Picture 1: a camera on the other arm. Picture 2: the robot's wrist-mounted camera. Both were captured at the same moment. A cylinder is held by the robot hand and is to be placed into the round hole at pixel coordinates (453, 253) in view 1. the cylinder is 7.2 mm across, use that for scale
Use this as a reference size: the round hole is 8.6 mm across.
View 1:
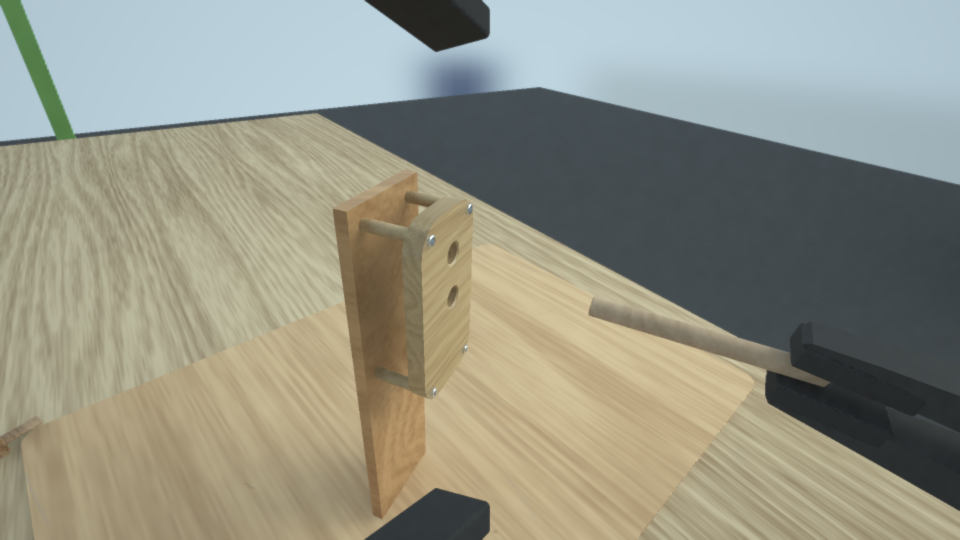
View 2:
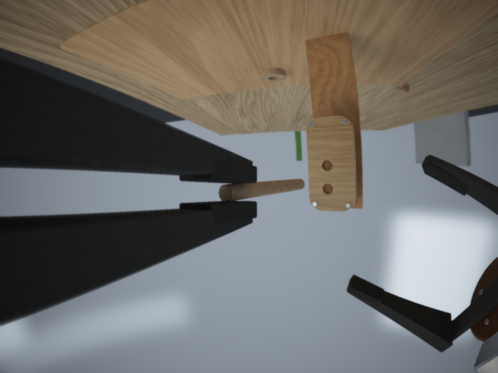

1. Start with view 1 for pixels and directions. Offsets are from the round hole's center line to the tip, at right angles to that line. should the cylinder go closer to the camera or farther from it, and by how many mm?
closer to the camera, 8.0 mm

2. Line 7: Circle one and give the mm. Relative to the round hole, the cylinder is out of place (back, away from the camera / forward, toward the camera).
Back, away from the camera, 8.0 mm

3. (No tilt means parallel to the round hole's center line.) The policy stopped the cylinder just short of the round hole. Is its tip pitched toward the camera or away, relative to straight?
Its tip is pitched toward the camera.

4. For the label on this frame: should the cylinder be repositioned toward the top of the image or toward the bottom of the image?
Top

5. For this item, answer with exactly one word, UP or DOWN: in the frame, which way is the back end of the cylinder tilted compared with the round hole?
DOWN
